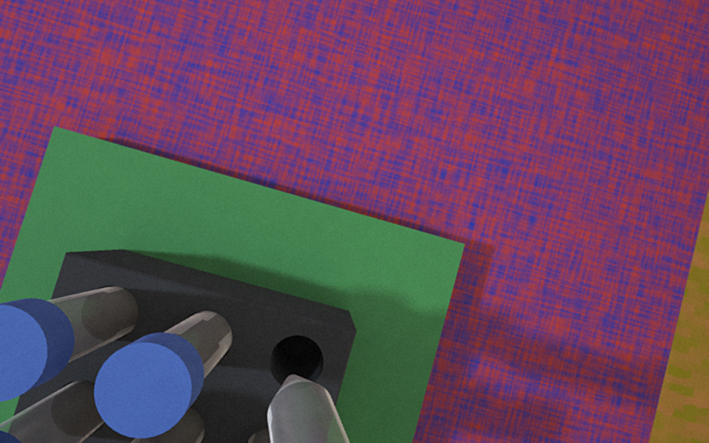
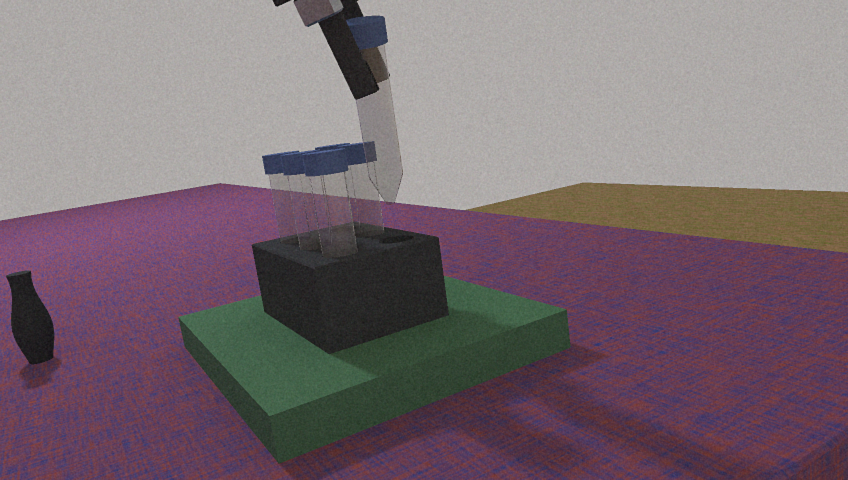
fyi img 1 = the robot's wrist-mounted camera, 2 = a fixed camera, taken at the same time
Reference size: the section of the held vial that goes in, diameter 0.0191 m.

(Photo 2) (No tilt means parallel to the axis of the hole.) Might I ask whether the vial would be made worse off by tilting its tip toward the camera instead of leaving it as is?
No
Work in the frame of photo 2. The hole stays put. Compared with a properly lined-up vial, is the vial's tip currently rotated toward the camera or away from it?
The tip is rotated 17° away from the camera.
